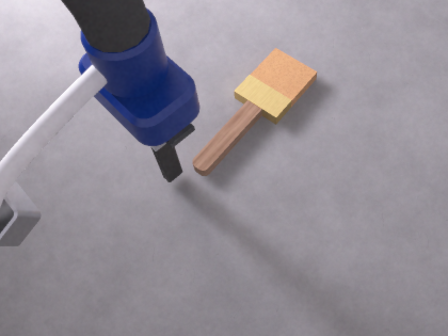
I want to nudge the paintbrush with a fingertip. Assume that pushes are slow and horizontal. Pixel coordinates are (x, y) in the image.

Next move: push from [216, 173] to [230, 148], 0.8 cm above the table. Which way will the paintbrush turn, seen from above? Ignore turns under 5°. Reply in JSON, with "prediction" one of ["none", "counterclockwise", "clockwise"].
{"prediction": "none"}
